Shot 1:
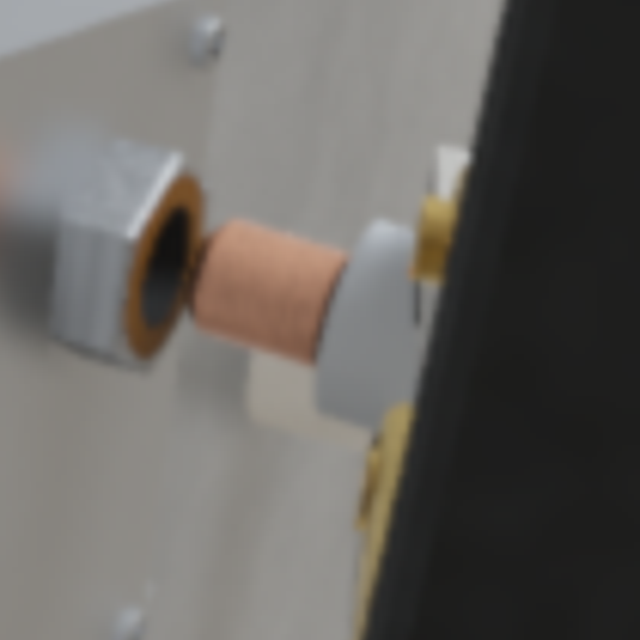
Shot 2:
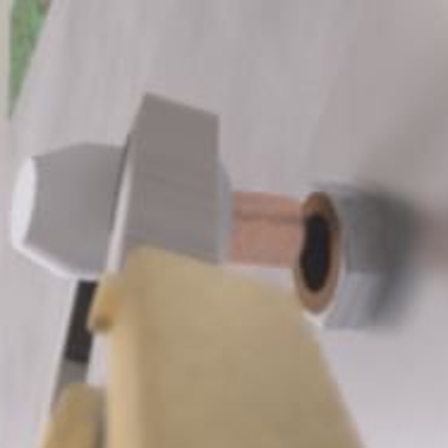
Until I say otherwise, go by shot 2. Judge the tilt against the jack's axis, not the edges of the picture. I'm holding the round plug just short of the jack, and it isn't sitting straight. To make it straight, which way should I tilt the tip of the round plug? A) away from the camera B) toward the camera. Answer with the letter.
B
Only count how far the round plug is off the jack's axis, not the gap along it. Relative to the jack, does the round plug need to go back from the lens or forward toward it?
Forward toward the lens, 1.6 mm.
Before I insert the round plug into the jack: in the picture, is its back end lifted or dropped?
Lifted
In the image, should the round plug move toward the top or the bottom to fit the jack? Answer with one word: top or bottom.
bottom
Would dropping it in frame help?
Yes
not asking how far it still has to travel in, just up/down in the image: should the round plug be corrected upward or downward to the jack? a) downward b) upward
a
